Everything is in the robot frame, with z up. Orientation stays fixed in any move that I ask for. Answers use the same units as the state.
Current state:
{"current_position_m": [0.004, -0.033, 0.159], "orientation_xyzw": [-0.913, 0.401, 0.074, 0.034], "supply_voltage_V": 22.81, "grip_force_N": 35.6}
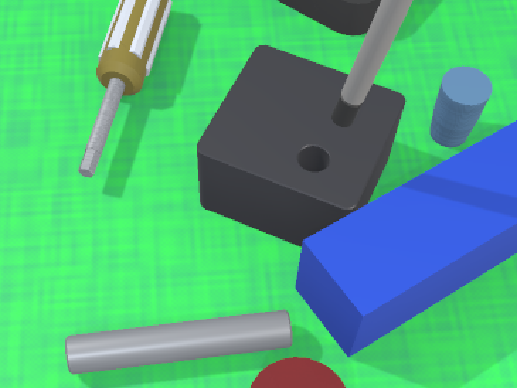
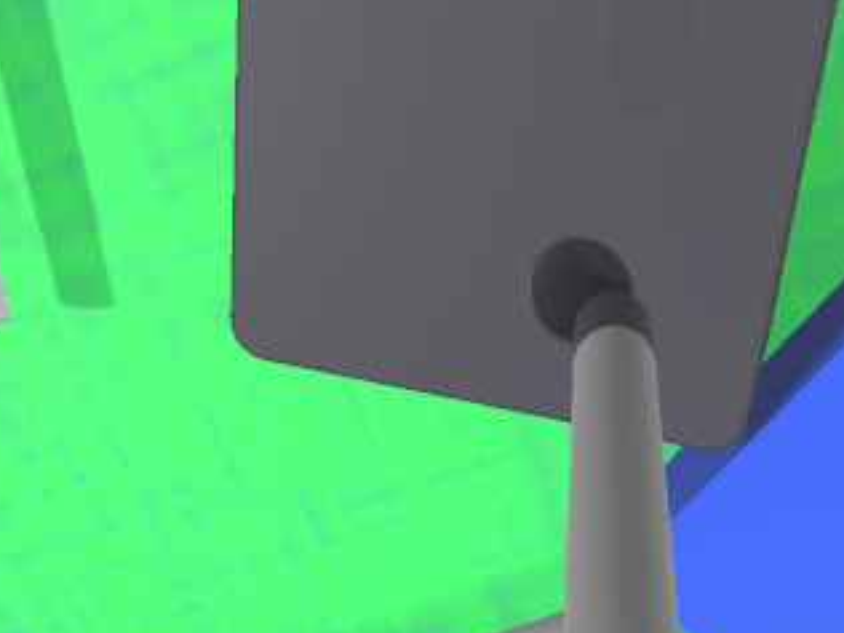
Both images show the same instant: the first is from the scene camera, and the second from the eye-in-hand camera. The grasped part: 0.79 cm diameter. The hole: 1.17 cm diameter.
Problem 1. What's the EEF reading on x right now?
0.004 m

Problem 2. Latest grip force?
35.6 N
